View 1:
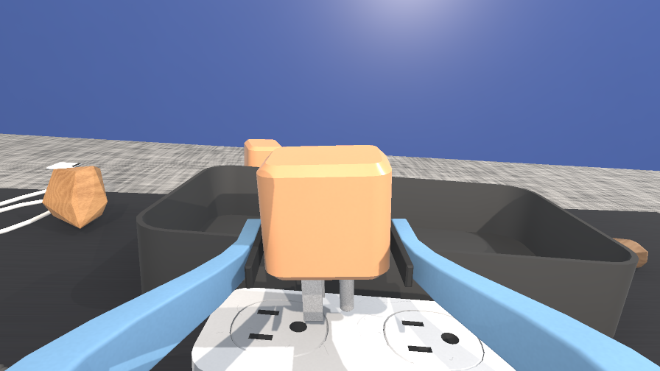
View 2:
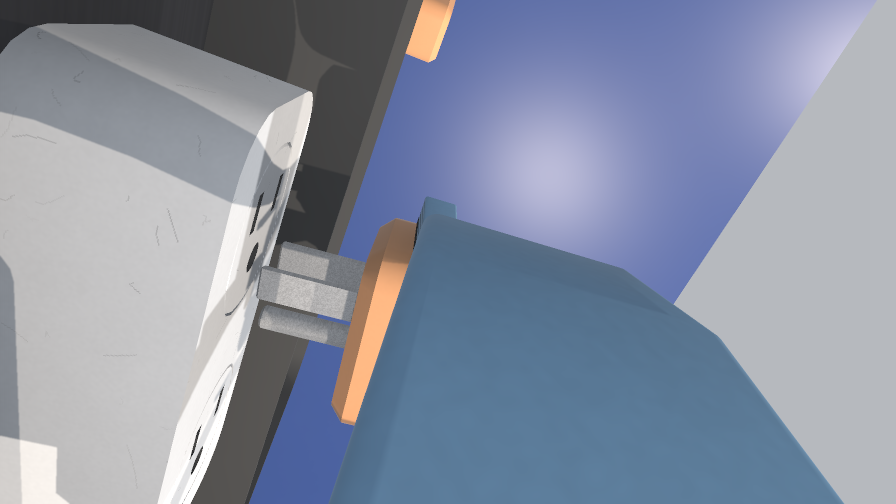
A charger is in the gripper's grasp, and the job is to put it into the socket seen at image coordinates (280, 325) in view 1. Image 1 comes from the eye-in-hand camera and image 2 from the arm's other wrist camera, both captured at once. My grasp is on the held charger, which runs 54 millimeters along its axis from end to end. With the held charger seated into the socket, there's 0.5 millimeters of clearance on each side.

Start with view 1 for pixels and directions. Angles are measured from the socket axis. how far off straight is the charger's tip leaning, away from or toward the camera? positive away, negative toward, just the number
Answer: +2°
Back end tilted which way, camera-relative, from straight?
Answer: Toward the camera.
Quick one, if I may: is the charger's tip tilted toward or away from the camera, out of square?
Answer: Away
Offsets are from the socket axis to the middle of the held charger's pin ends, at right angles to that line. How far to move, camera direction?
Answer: 6 mm toward the camera.
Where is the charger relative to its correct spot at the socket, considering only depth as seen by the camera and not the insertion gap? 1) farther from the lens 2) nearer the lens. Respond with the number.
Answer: 1
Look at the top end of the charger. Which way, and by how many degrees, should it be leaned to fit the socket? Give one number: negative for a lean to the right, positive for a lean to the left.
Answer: -6°
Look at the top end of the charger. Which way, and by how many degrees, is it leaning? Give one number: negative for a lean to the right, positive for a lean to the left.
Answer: +6°
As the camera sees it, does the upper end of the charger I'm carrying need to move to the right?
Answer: Yes
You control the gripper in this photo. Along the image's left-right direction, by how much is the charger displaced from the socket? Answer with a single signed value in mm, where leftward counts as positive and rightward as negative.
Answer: -16 mm
